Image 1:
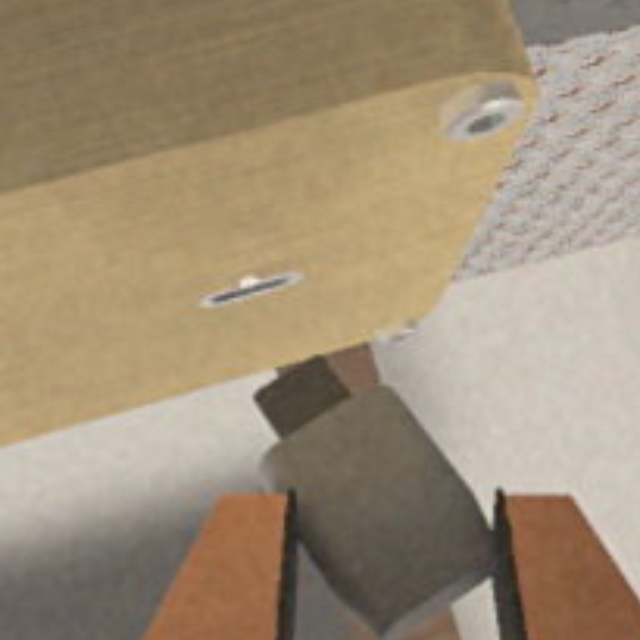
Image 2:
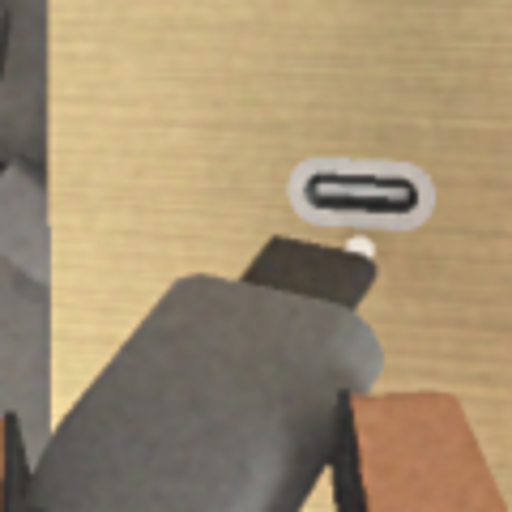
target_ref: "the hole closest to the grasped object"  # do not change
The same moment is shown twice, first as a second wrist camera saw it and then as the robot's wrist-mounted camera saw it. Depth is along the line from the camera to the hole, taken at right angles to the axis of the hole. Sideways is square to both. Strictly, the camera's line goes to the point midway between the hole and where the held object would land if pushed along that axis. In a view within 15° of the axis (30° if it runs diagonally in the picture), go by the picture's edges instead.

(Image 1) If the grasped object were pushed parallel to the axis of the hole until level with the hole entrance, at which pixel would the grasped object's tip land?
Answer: (260, 281)
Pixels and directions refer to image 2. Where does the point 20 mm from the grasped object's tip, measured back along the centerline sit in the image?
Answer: (173, 470)
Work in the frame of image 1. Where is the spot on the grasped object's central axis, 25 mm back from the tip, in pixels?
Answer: (432, 582)
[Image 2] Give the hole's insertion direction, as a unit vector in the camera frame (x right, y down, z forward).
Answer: [0.24, -0.05, 0.97]
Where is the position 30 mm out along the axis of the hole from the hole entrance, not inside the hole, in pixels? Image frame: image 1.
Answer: (335, 581)
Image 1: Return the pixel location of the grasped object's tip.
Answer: (288, 376)
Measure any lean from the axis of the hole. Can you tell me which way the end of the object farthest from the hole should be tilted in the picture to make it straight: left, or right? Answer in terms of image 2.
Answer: Right
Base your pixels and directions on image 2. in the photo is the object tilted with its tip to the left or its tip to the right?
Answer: right
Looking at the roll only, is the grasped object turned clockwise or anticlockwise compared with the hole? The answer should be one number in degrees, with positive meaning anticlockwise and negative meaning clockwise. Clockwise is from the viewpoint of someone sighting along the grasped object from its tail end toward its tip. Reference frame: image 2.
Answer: 0
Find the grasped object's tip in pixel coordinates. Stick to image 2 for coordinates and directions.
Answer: (322, 256)
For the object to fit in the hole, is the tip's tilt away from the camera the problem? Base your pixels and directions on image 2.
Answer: No
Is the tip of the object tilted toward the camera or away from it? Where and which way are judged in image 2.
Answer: toward
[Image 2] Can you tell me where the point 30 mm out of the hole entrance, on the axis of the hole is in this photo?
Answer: (277, 327)
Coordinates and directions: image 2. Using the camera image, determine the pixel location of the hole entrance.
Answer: (360, 193)
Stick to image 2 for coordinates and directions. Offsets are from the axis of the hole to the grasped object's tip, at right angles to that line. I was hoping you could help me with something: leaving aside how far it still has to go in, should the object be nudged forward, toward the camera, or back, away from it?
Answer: forward
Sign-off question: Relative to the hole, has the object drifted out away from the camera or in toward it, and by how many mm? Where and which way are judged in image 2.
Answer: Out away from the camera, 2.2 mm
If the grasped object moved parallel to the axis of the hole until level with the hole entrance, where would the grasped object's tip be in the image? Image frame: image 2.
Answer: (346, 218)
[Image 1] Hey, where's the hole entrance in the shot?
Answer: (251, 289)
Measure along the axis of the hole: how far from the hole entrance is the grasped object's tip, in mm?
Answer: 10.0 mm
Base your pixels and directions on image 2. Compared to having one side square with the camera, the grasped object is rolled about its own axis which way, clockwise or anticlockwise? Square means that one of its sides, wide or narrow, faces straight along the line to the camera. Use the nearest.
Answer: Anticlockwise
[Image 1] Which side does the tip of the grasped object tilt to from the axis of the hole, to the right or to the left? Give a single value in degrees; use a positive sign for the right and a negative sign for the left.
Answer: -16
